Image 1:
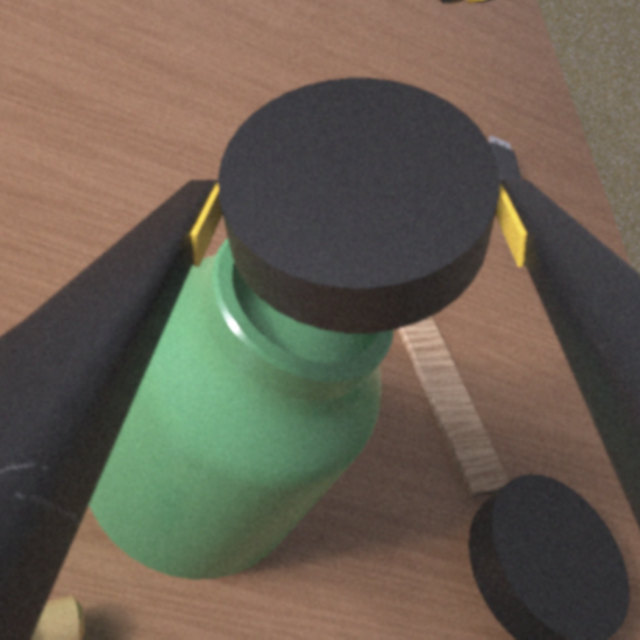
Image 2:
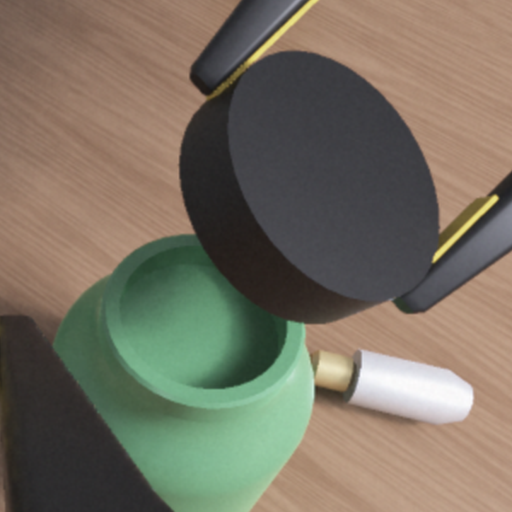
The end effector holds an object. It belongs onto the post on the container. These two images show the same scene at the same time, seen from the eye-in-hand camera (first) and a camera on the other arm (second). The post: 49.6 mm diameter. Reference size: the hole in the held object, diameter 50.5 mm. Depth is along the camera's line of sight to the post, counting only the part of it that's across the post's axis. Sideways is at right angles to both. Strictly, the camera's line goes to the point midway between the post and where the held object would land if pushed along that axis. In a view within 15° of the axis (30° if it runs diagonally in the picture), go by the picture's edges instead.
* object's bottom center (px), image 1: (359, 219)
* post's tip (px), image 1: (308, 292)
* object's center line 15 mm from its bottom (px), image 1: (359, 171)
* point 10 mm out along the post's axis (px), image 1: (325, 267)
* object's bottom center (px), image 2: (283, 202)
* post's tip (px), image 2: (203, 314)
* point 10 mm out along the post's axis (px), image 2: (211, 293)
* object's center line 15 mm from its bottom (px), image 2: (336, 172)
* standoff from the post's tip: 37.1 mm
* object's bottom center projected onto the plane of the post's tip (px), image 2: (242, 293)
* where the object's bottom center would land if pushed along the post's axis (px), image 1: (290, 322)
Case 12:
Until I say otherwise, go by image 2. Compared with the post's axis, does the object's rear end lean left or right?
right
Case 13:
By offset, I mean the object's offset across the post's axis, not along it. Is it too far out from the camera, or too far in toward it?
Too far out from the camera, 10.0 mm.
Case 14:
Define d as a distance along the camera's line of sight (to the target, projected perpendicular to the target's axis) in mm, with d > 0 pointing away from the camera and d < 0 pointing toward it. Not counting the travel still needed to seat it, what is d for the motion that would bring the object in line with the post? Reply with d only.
-10.0
